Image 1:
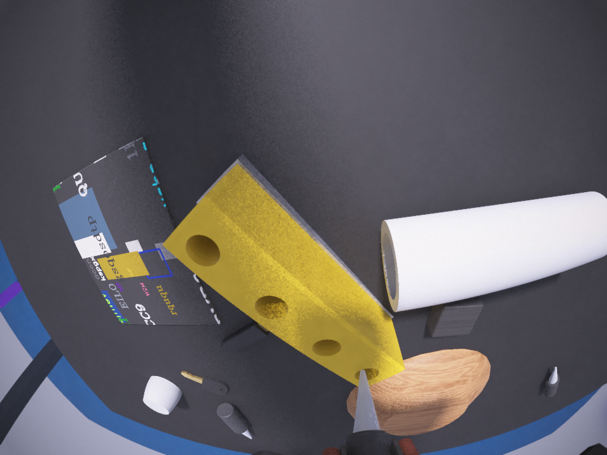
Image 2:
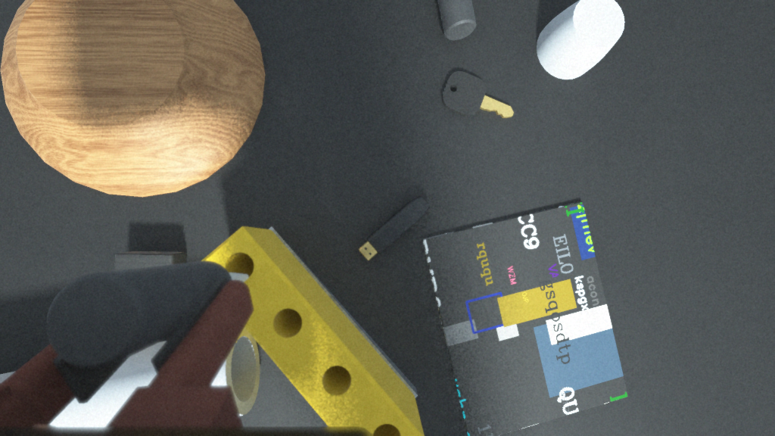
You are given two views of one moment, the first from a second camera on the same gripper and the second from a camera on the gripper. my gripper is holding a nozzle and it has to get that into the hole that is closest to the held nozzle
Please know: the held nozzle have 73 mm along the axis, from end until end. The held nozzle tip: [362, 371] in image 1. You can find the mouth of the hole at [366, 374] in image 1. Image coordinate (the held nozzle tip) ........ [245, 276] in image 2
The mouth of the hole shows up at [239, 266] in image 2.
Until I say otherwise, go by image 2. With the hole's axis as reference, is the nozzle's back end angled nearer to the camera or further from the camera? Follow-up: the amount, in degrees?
2 deg nearer
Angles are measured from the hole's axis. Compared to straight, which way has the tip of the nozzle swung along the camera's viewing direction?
Away from the camera
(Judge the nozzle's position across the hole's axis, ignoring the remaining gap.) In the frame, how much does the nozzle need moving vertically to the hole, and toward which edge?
5 mm, toward the top edge
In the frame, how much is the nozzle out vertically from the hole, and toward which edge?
5 mm, toward the bottom edge
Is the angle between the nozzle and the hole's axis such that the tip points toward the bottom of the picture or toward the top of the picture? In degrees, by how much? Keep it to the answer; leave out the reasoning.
1 deg up
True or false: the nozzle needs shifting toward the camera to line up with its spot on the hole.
False
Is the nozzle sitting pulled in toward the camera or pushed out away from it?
Pulled in toward the camera, 2 mm.
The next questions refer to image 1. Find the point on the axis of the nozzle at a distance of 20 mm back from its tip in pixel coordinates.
[365, 409]
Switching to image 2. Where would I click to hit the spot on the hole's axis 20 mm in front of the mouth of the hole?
[214, 271]
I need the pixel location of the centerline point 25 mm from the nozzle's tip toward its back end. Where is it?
[217, 285]
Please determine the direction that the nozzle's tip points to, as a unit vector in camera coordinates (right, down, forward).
[-0.07, 0.08, 0.99]
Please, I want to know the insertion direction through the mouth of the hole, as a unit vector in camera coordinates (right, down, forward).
[-0.03, 0.08, 1.00]
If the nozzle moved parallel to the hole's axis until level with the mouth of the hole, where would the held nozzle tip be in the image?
[246, 276]
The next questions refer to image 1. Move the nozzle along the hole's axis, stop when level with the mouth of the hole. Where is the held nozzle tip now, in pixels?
[362, 370]
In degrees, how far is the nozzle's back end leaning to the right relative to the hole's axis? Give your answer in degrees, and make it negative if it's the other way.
-2
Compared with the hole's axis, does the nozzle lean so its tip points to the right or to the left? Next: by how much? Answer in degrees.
2 deg right
